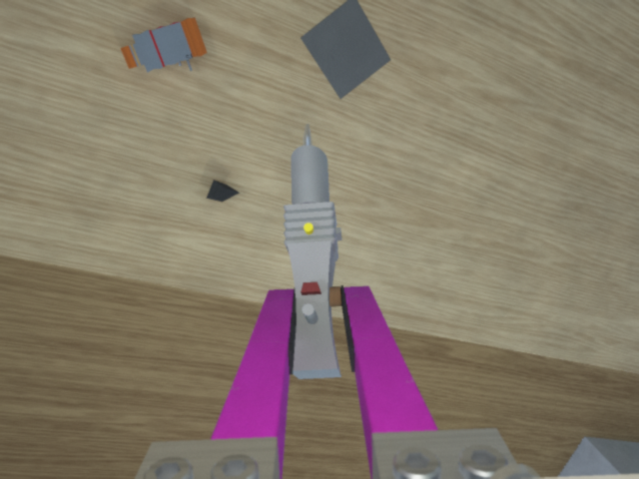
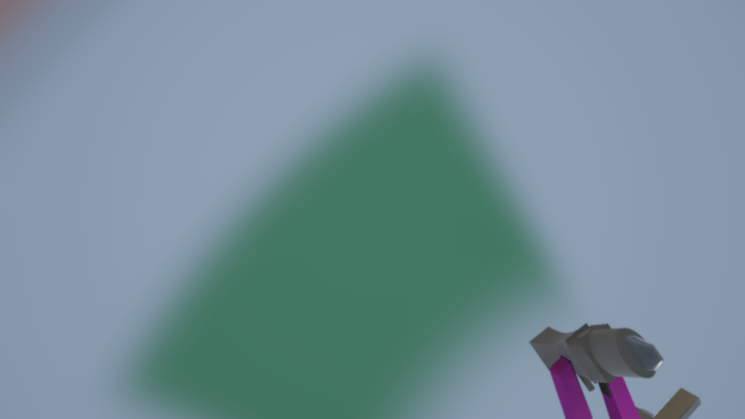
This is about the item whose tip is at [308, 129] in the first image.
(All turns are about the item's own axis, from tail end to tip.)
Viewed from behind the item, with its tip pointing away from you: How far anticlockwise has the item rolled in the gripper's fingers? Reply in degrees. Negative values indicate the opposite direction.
+4.3
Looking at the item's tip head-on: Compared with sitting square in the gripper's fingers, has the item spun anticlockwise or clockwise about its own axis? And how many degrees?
4.3° clockwise
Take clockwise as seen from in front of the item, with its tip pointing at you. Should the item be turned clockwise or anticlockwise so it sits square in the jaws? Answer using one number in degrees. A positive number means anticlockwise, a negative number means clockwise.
+4.3
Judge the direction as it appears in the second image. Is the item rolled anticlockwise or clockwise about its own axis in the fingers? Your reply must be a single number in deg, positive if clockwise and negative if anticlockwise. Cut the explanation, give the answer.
+4.3
